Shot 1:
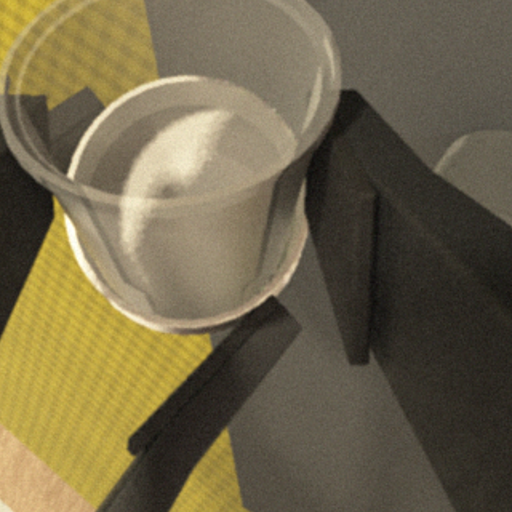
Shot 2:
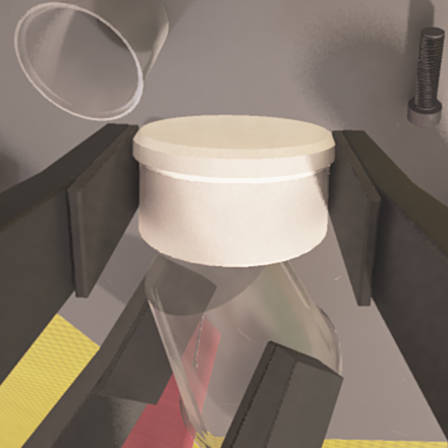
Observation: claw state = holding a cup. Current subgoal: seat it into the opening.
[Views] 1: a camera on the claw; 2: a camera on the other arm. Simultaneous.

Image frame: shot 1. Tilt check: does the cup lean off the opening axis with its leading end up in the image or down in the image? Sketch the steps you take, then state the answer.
Leading end at (189, 226)
30 mm back along its center line: (175, 111)
If it were straight, that would be at (181, 197)
The difference has a component of 91.0 px up in the image
At about 7.12 px/mm, that's 91.0 / 7.12 = 12.8 mm
Its rear end leans asin(12.8 / 30) = 25° that way, so its leading end points down in the image
=> Down

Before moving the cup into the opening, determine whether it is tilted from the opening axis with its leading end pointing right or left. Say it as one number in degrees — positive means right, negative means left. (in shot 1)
2

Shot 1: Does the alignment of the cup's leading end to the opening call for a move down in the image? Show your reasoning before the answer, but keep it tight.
Leading end at (189, 226), opening at (188, 191)
Gap along the axis ≈ 7.2 mm
Pushed straight in, it lands at (191, 231)
Its miss has a component of 39.8 px down in the image
Scale that way ≈ 5.5 px/mm
Offset = 39.8 / 5.5 = 7.2 mm
=> No
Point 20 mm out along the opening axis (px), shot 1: (183, 169)
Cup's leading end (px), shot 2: (208, 256)
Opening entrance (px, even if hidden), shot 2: (233, 221)
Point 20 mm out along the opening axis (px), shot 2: (232, 296)
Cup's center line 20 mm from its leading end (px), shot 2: (235, 314)
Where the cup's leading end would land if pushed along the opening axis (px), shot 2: (209, 227)

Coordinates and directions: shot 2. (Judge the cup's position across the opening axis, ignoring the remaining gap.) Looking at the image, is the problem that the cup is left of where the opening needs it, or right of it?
It's left of it.
